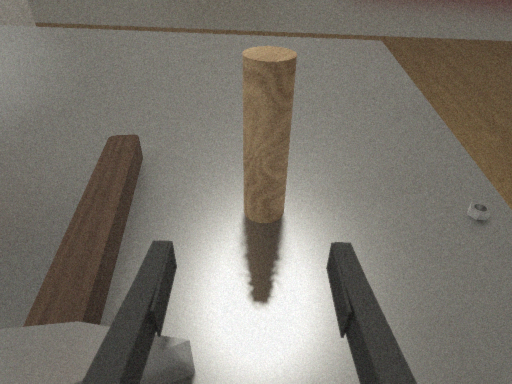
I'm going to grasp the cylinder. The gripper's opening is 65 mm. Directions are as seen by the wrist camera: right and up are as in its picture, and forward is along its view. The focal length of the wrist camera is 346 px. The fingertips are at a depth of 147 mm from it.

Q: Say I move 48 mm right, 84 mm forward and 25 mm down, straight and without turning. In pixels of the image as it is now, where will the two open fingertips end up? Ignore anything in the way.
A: [276, 269] and [373, 270]

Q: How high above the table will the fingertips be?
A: -14 mm

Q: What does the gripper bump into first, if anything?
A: The hammer

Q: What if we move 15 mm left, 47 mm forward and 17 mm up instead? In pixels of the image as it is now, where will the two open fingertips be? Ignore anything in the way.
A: [168, 208] and [284, 210]

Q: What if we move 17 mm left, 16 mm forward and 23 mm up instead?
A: [145, 198] and [284, 200]

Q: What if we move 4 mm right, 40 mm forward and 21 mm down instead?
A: [199, 279] and [320, 280]

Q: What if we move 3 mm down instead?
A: [175, 261] and [328, 262]
